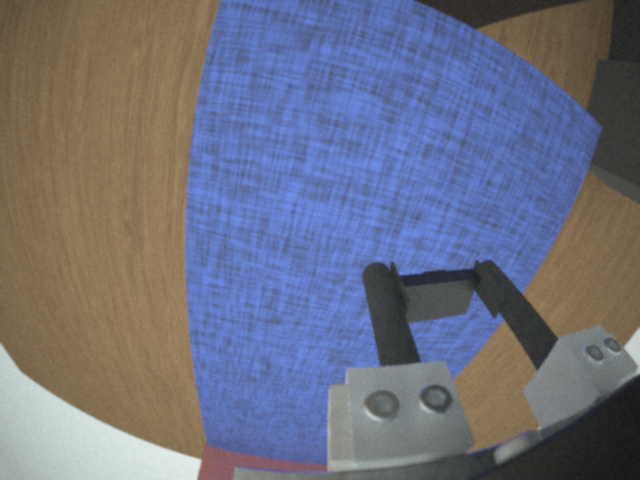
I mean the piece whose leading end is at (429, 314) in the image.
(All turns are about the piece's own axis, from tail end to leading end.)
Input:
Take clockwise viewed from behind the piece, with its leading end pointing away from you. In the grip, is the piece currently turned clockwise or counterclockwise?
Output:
counterclockwise
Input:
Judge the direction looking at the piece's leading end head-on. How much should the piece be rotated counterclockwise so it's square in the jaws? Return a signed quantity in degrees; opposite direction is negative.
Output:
+6
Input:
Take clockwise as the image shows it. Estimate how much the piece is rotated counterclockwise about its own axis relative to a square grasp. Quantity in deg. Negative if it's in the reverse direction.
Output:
+6
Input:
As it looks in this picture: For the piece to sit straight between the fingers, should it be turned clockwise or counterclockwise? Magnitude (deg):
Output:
6 deg clockwise
